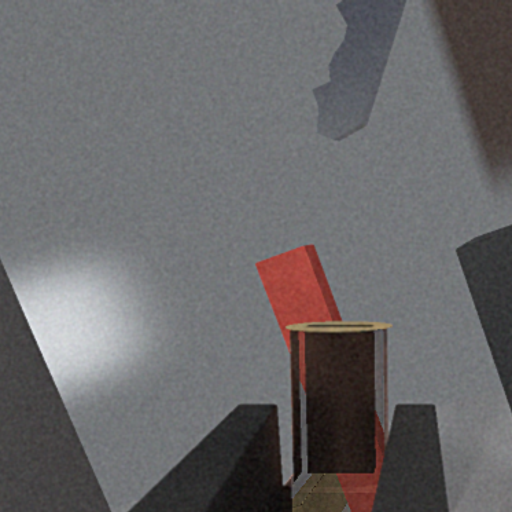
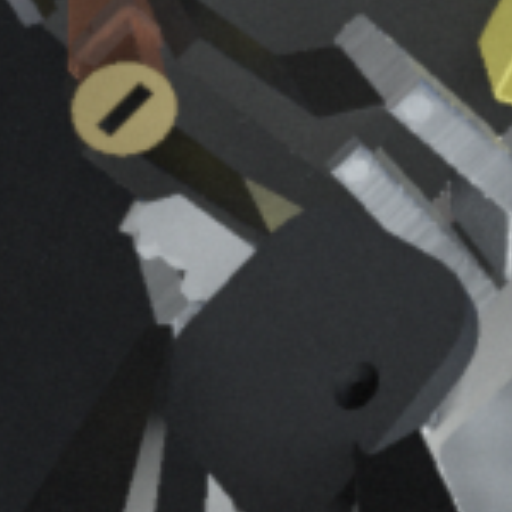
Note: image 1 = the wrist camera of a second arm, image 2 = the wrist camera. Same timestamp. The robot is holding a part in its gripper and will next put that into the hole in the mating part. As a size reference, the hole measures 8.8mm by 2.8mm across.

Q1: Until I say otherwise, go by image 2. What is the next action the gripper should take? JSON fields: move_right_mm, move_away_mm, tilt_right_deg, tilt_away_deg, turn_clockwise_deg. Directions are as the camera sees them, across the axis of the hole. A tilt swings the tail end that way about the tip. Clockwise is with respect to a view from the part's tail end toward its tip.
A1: {"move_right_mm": -0.7, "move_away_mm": -2.0, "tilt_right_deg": -22, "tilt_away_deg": 6, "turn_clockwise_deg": -12}

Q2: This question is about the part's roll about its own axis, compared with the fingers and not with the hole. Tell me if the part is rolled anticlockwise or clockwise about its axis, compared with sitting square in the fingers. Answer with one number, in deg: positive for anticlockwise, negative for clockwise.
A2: 33.9

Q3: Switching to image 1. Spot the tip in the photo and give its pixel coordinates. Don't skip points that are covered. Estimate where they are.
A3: (328, 137)

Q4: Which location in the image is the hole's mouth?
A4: (339, 326)

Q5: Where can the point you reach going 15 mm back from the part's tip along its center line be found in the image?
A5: (365, 15)

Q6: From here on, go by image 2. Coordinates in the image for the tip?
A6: (145, 216)

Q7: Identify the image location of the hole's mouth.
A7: (124, 109)

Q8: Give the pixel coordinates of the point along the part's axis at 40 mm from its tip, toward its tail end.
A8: (370, 400)

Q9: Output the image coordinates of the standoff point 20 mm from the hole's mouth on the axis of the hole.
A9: (135, 184)

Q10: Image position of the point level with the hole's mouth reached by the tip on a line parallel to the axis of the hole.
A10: (131, 121)

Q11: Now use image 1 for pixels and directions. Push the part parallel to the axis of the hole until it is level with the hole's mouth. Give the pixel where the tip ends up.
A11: (331, 327)
